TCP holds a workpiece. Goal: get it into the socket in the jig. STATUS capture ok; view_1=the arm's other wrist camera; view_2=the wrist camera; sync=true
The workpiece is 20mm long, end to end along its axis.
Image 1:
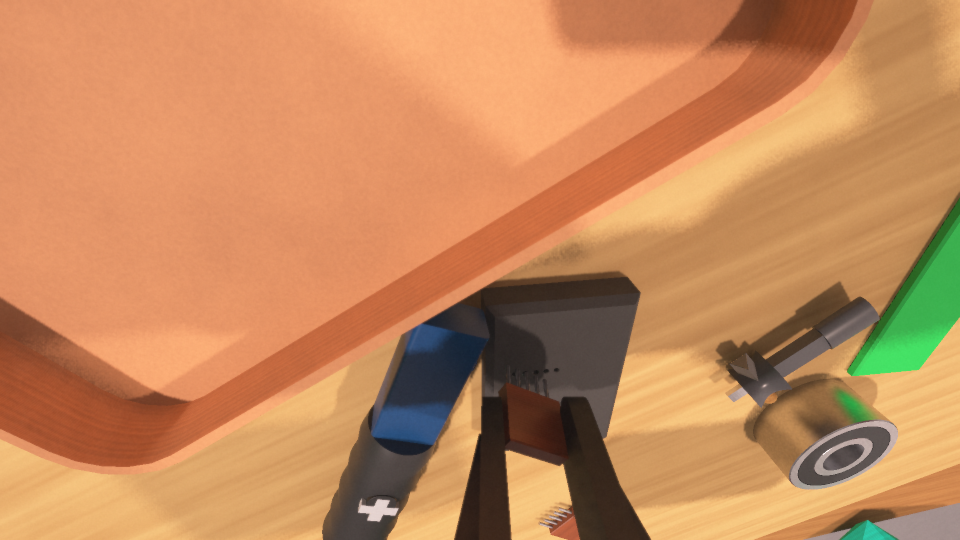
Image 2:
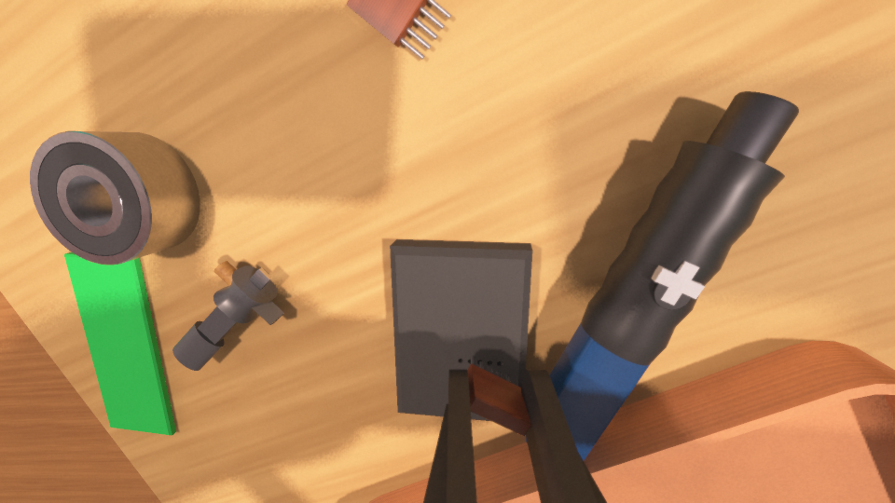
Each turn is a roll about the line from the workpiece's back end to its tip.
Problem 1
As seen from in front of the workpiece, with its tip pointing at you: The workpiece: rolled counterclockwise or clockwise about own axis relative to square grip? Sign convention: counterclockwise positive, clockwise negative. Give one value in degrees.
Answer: 28

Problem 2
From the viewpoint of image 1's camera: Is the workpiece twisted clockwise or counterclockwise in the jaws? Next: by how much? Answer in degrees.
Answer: clockwise, 28°
